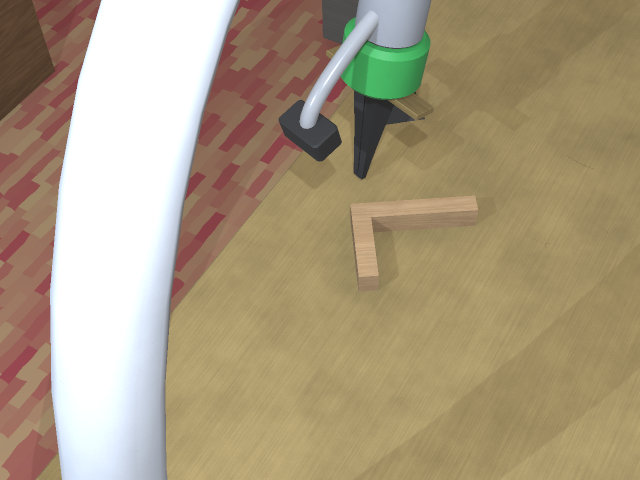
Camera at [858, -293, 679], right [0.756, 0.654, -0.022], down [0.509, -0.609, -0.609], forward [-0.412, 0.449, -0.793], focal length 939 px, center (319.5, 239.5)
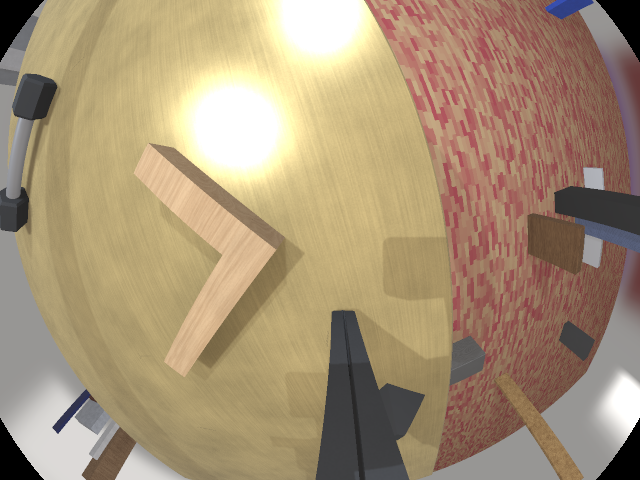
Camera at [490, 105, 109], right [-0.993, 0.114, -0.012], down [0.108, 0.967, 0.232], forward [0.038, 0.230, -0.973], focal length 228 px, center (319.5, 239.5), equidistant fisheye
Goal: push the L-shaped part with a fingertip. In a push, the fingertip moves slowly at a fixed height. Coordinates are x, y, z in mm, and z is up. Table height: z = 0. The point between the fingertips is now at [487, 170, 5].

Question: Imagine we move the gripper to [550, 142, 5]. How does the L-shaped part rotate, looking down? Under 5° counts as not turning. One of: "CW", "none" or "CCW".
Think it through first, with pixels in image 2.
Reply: The push goes from [342, 312] to [217, 273].
In image 2, it goes mostly left.
The center of mass is at [202, 273]. Projected to the push's height, it's at [208, 268].
The push's line passes through the center of mass.
Pushing left, through the center of mass, slides it with almost no turn.
Answer: none

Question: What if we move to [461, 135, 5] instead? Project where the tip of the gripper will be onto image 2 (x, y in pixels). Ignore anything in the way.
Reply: [389, 244]
